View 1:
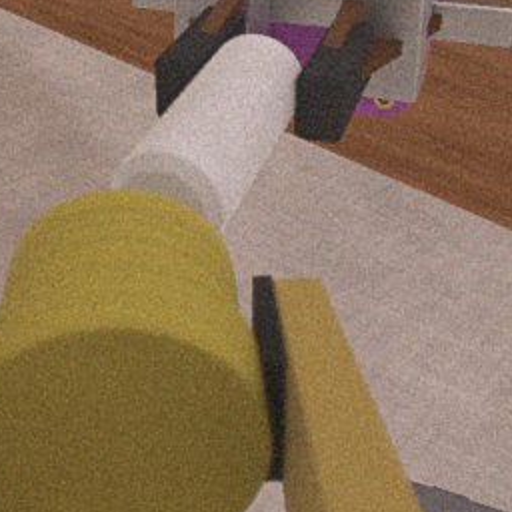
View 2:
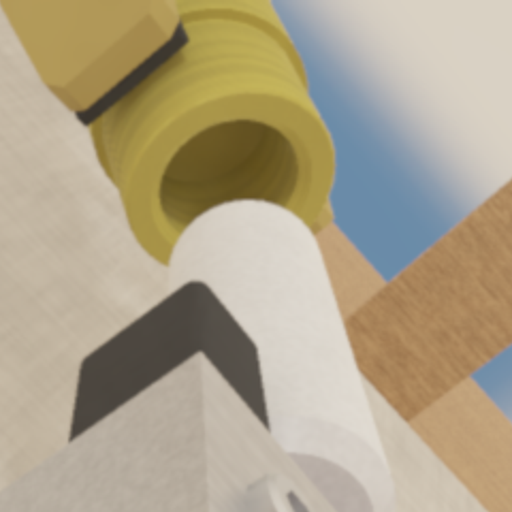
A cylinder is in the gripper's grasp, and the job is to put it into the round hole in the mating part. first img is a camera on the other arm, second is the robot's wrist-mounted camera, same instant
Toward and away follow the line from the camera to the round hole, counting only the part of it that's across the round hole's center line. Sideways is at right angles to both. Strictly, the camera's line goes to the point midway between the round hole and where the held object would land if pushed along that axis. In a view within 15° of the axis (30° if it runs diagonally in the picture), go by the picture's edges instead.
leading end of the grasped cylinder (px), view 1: [160, 213]
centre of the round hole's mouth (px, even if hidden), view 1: [122, 286]
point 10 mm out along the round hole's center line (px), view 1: [123, 244]
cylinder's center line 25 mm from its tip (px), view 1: [214, 138]
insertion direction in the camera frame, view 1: [0.05, 0.46, -0.88]
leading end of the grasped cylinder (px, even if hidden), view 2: [244, 270]
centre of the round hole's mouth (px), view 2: [232, 191]
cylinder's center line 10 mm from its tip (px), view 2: [249, 305]
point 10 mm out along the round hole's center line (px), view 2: [251, 238]
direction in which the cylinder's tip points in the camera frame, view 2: [0.00, -0.58, 0.81]
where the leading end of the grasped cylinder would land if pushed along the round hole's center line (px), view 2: [204, 172]
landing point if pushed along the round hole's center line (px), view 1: [162, 291]
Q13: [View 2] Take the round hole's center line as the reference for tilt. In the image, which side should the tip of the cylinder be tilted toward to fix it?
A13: Left
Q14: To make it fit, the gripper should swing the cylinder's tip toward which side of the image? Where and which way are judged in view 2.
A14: Left
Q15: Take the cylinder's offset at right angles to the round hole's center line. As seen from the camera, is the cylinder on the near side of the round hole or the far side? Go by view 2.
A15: near
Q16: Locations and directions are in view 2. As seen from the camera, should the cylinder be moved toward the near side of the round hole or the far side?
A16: far
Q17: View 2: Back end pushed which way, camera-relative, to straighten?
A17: Away from the camera.
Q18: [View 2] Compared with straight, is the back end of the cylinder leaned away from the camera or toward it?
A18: Toward the camera
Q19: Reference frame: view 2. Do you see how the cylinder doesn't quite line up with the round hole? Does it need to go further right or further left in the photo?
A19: It needs to go further right.
